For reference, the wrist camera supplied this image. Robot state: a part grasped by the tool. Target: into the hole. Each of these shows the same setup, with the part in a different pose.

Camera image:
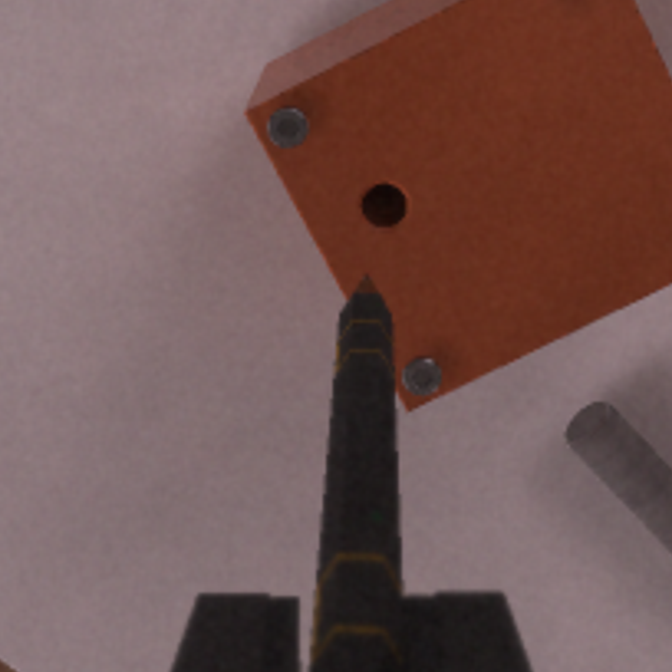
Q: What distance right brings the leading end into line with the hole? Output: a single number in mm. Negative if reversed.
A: 3

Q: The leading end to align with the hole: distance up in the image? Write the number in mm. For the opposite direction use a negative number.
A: 4
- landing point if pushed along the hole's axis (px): (364, 227)
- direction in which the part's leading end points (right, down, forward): [0.02, -0.19, 0.98]

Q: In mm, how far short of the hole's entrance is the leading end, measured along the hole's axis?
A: Hard to tell from nearly end-on: probably 10 to 33 mm. A look from the side would settle it.

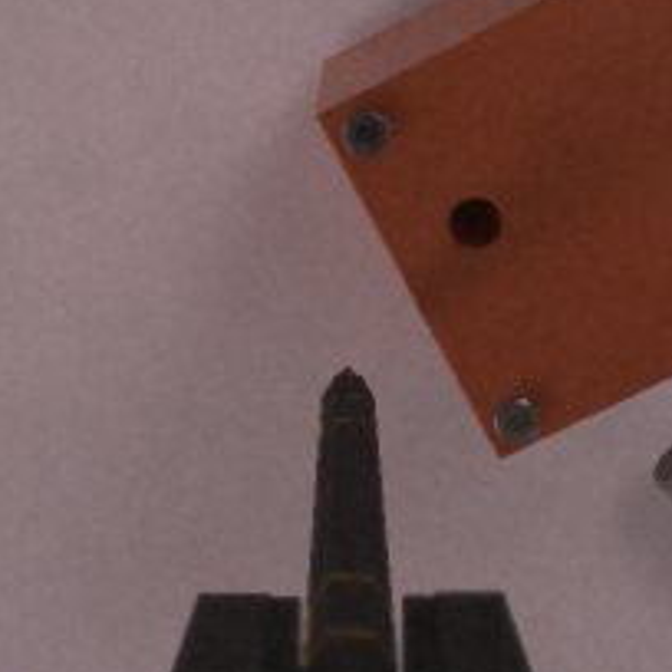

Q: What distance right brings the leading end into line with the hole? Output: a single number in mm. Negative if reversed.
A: 22

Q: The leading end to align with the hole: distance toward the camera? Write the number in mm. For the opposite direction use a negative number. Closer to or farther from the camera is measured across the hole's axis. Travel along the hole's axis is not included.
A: 19
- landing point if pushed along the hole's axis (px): (347, 367)
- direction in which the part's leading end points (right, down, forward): [-0.01, -0.05, 1.00]
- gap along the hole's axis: 0 mm

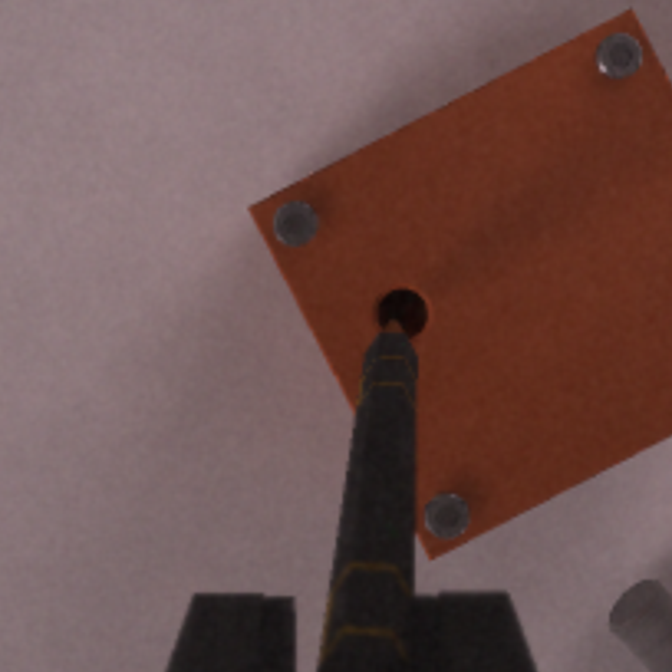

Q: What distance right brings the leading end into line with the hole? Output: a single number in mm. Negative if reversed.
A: 1

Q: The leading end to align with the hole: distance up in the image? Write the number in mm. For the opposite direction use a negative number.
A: 1
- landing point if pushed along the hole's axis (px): (393, 318)
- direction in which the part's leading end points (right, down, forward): [0.05, -0.13, 0.99]

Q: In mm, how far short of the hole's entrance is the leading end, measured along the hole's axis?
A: Hard to tell from nearly end-on: probably 0 to 7 mm. A look from the side would settle it.

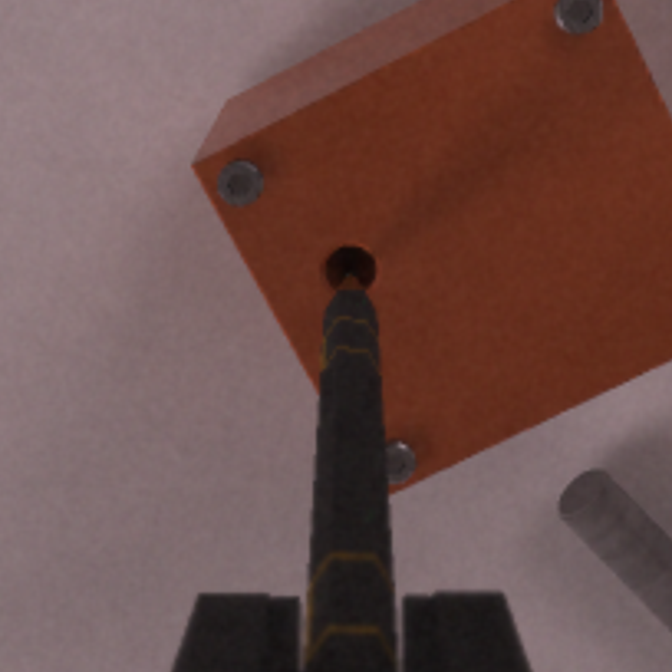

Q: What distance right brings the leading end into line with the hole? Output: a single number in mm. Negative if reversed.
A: 0

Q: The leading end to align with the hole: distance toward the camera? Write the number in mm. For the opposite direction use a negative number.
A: 0
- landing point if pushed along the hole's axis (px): (350, 271)
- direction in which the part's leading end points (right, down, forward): [0.00, -0.20, 0.98]
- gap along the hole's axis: 1 mm

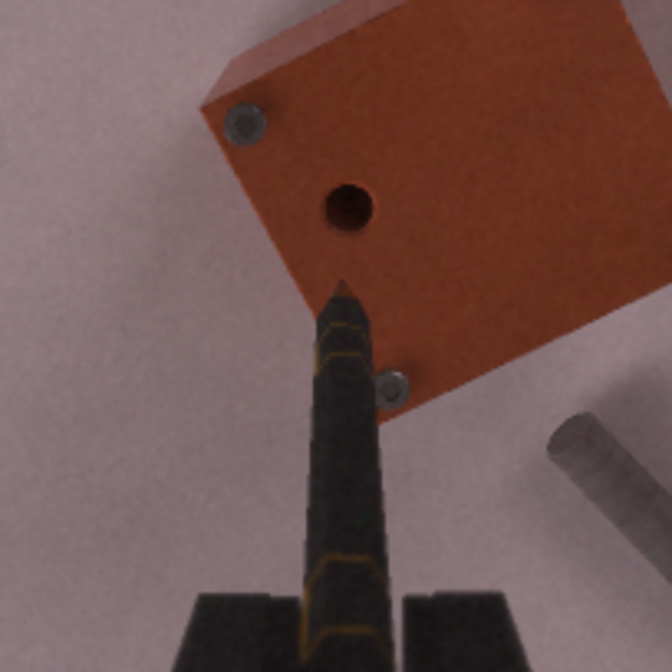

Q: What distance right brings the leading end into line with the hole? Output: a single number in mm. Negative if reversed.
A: 1

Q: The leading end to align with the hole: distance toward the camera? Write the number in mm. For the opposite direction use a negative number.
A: 7
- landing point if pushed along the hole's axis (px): (343, 253)
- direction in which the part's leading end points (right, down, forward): [-0.01, -0.18, 0.98]

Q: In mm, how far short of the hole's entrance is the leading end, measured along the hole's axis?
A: Hard to tell from nearly end-on: probably 0 to 19 mm. A look from the side would settle it.

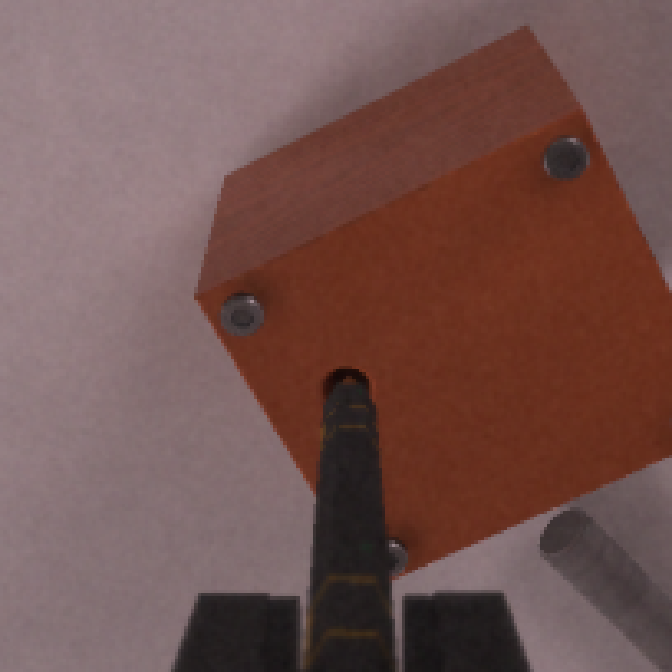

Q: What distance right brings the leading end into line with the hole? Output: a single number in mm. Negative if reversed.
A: 0

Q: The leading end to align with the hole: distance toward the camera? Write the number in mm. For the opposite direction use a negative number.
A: -7
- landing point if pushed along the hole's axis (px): (348, 350)
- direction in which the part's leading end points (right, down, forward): [-0.01, -0.04, 1.00]
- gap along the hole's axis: 9 mm

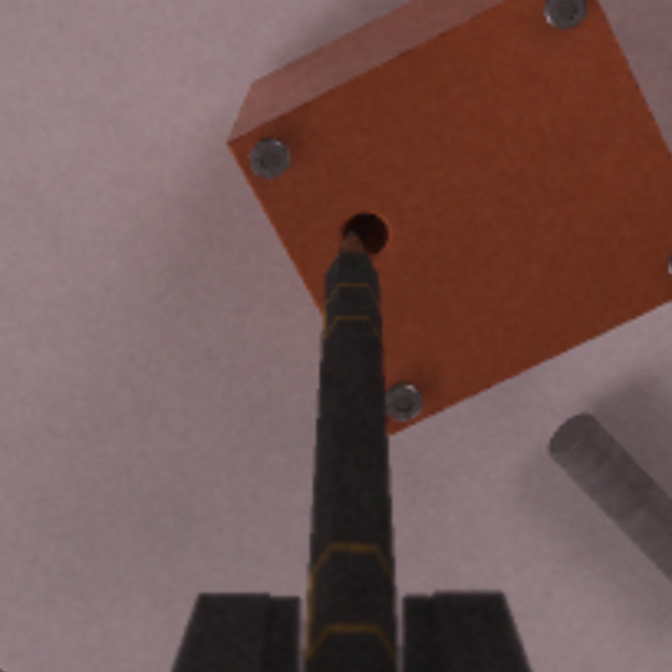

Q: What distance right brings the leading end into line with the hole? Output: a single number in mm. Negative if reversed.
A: 2

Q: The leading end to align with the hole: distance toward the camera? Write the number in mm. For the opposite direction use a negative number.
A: -9
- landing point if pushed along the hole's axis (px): (352, 182)
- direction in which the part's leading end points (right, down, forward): [0.00, -0.26, 0.97]
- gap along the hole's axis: 29 mm
